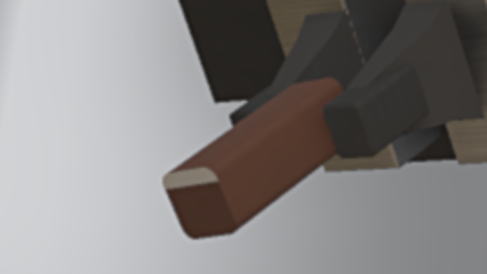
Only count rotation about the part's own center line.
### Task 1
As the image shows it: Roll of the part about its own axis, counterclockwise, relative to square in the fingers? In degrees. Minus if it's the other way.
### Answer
5

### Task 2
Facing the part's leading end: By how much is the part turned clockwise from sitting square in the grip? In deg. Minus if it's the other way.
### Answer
-5
